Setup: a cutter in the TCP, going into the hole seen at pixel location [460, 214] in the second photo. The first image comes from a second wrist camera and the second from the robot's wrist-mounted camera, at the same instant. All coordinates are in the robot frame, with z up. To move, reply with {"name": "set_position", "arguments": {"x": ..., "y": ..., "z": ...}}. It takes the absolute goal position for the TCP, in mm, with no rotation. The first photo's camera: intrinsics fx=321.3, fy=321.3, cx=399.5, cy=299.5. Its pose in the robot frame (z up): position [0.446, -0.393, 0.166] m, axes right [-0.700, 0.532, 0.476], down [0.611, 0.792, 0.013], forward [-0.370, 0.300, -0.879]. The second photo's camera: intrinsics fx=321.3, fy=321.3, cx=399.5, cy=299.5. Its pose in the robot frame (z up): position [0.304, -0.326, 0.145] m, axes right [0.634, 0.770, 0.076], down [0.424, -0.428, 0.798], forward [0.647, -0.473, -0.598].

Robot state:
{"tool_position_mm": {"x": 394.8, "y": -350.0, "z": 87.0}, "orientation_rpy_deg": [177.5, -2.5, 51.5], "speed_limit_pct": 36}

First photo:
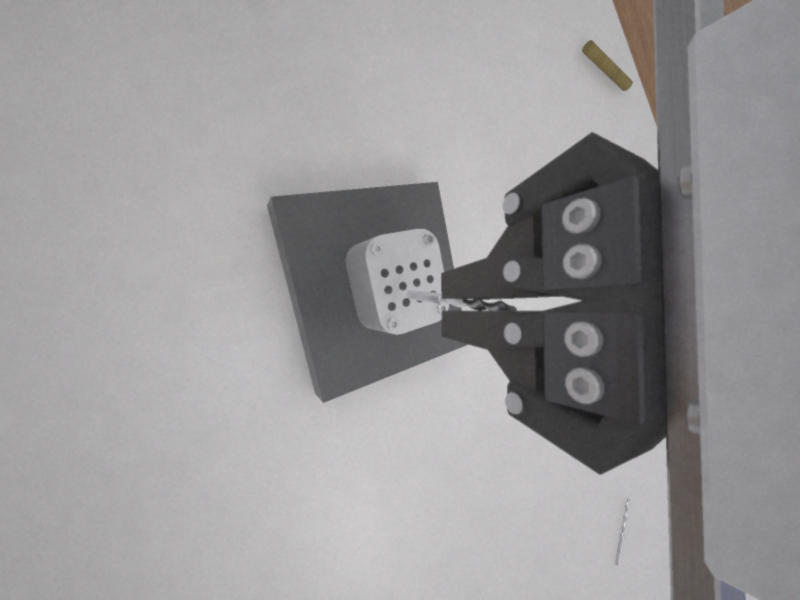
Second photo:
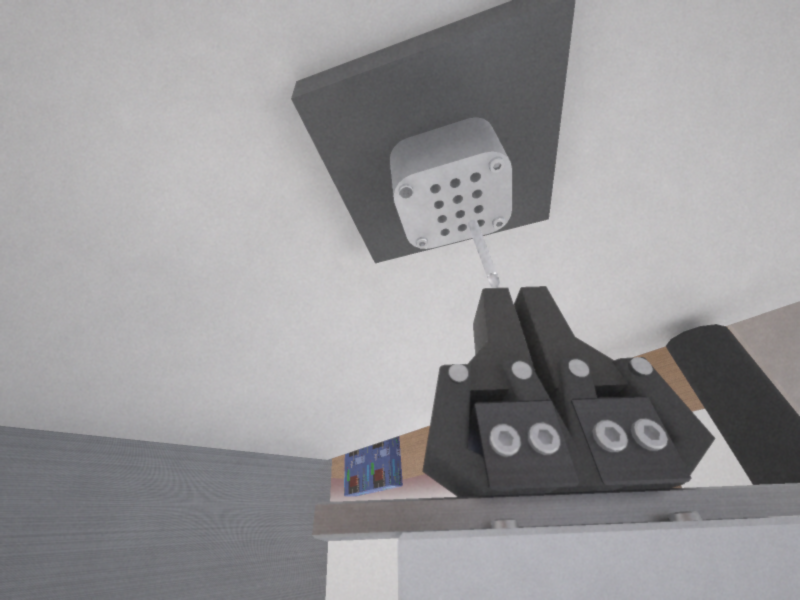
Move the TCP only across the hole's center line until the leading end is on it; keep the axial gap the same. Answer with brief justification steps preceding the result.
Now at {"x": 394.8, "y": -350.0, "z": 87.0}
Move by {"x": -2.1, "y": -3.0, "z": 0.0}
x: 394.8 - 2.1 = 392.7
y: -350.0 - 3.0 = -353.0
z: 87.0 + 0.0 = 87.0
Answer: {"name": "set_position", "arguments": {"x": 392.7, "y": -353.0, "z": 87.0}}
